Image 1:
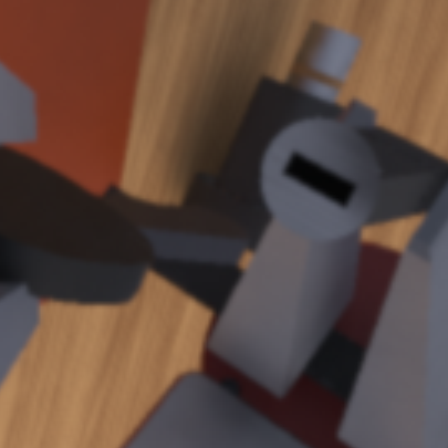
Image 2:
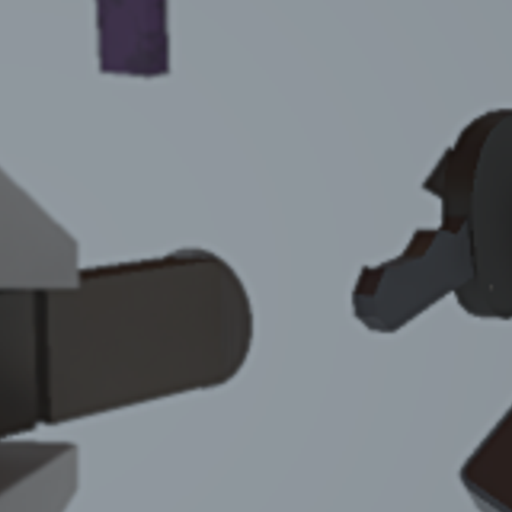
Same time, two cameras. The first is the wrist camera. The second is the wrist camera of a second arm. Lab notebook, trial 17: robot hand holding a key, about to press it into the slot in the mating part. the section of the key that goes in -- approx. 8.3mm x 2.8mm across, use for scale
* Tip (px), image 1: (230, 234)
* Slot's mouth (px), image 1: (319, 179)
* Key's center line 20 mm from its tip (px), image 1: (112, 220)
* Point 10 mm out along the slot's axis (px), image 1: (288, 183)
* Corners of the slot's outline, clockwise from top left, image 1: (293, 149), (358, 185), (345, 209), (281, 173)
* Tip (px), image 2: (364, 305)
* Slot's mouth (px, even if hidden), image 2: (194, 318)
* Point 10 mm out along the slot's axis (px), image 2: (254, 307)
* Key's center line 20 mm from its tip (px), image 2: (447, 250)
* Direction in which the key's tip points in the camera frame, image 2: [-0.68, 0.32, -0.66]
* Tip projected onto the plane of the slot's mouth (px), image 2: (233, 333)
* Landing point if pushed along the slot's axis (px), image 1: (309, 219)
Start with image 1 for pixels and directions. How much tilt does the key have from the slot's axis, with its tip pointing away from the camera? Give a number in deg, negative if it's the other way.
-9
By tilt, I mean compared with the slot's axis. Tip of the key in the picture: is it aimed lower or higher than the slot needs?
lower
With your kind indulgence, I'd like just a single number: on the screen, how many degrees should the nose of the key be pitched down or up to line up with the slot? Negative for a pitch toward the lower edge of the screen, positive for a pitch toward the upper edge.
+9°
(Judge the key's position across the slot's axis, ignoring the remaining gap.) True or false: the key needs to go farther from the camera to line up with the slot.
False
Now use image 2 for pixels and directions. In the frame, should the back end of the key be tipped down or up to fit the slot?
down
